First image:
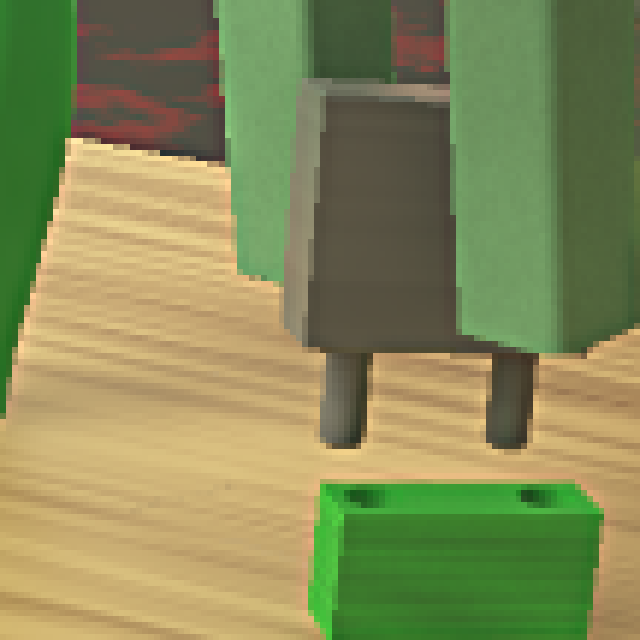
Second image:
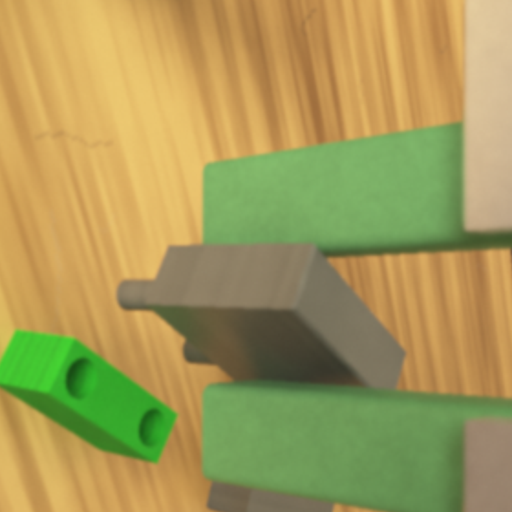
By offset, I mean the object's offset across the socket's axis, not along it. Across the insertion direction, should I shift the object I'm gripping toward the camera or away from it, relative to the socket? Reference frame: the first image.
I should shift it toward the camera.
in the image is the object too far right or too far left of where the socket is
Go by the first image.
too far left
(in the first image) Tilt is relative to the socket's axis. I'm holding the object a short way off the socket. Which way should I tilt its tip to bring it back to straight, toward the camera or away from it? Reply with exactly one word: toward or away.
away
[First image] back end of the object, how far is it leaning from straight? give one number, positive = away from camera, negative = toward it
+3°
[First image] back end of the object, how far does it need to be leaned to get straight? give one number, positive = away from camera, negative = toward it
-3°
